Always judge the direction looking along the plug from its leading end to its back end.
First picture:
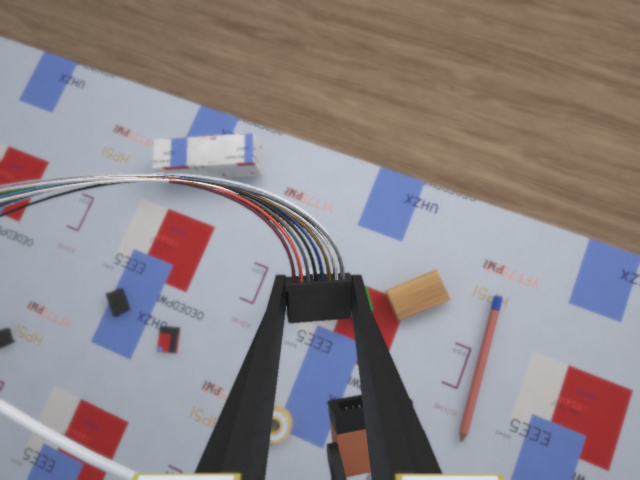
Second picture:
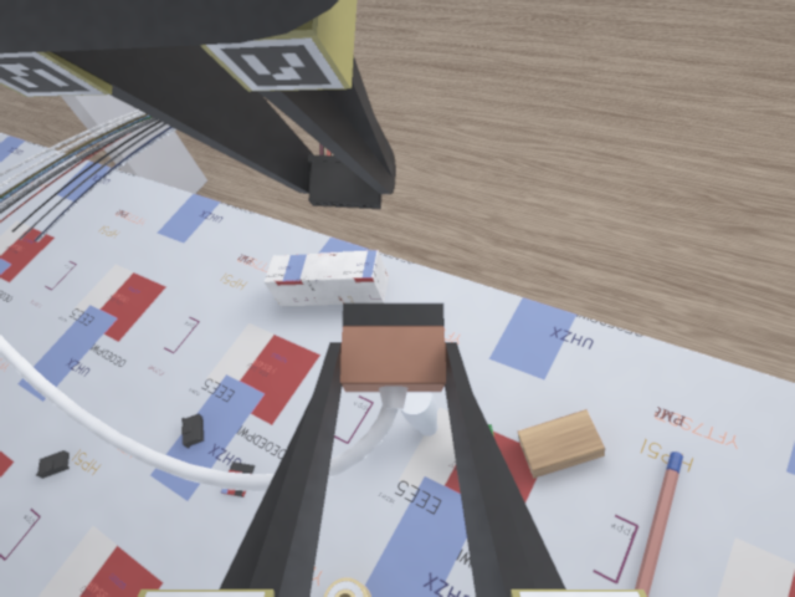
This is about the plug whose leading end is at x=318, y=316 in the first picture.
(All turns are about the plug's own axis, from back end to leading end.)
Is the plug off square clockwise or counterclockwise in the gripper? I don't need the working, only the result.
clockwise
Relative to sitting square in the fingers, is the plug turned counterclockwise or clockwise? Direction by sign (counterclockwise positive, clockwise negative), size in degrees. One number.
-9
